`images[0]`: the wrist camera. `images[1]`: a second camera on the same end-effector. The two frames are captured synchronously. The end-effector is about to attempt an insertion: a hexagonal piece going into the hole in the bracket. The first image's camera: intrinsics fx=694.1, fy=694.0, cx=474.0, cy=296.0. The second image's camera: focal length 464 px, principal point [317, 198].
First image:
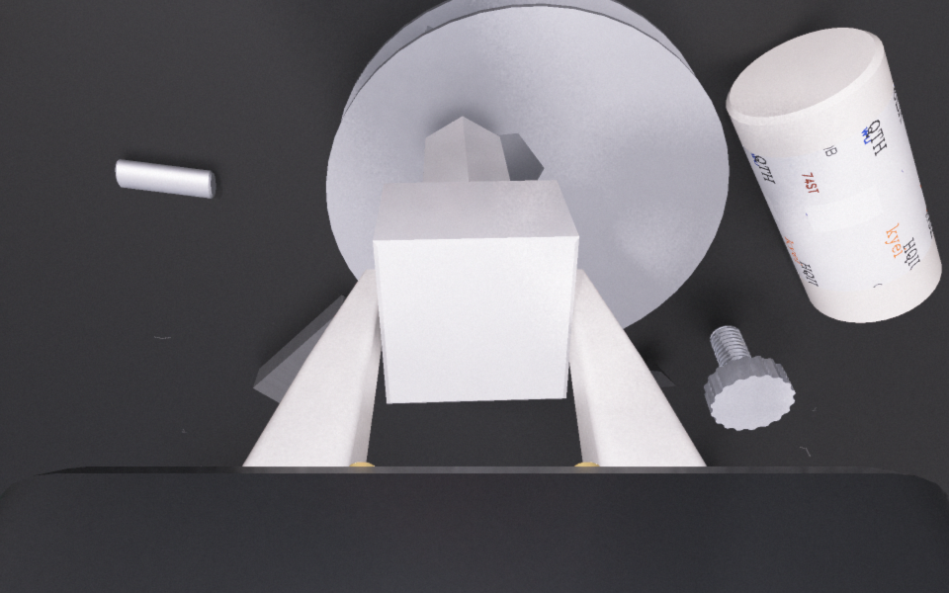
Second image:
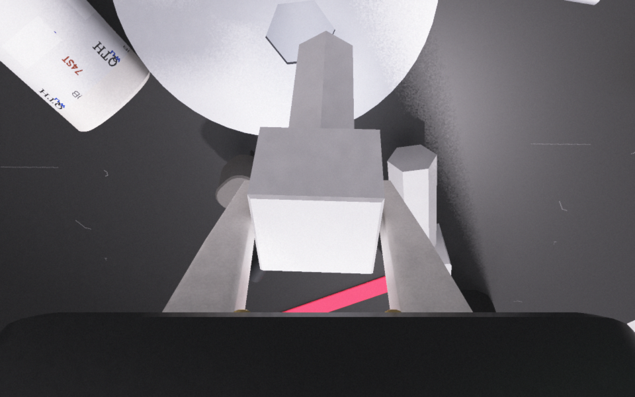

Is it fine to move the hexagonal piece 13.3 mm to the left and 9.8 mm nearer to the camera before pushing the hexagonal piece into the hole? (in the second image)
No. Tilt the hexagonal piece's back end 2.2° to the right and 9.2° nearer to the camera, pivoting on its tip. Turn it 23.9° clockwise, as seen from its back end. Then make that move, and guide it straight in.
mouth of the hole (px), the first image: [497, 172]
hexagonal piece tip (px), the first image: [463, 158]
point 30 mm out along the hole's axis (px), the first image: [499, 215]
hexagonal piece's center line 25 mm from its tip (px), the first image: [465, 182]
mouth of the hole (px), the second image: [300, 33]
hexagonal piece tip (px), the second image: [325, 58]
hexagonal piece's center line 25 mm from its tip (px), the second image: [324, 87]
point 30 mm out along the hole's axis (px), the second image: [298, 57]
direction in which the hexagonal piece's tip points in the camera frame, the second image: [0.04, -0.75, 0.66]
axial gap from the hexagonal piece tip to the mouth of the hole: 7.4 mm
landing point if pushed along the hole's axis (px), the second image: [325, 53]
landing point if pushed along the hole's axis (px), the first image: [463, 148]
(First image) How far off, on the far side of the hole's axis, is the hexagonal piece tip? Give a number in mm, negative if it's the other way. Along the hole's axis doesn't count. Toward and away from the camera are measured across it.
-10.4
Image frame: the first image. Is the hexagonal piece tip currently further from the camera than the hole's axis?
no
